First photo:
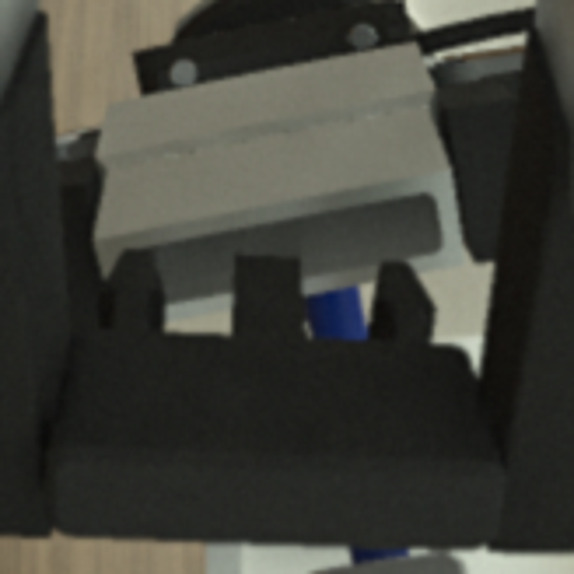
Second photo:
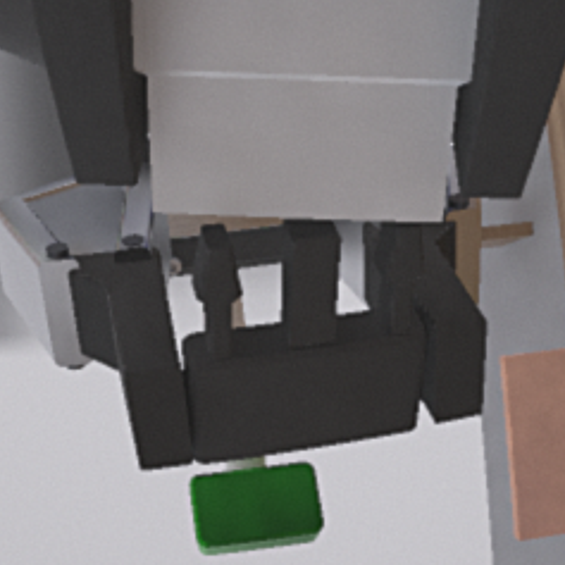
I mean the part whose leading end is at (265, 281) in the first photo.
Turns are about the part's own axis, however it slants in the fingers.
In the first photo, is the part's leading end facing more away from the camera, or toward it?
Away
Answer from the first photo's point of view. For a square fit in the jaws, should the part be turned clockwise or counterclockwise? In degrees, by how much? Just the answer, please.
Counterclockwise, 2 degrees
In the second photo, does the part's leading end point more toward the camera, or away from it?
Toward
